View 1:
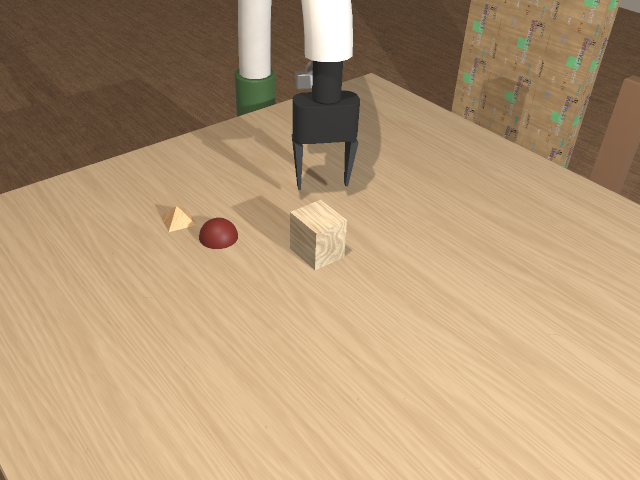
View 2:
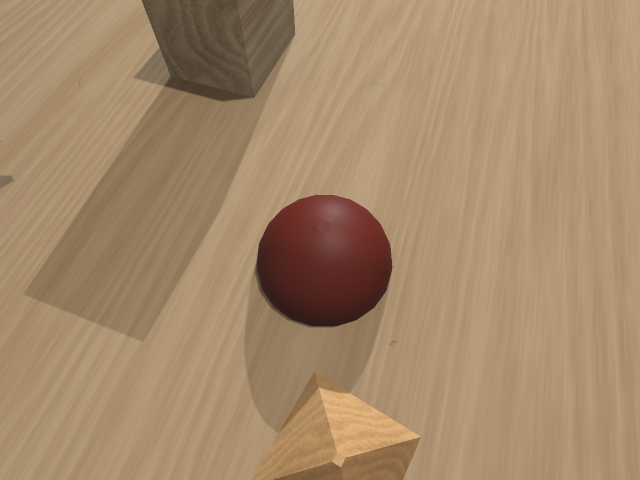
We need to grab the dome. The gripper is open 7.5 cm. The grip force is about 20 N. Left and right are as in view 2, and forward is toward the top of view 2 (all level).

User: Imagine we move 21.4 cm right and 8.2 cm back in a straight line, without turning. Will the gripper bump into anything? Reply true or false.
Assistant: true
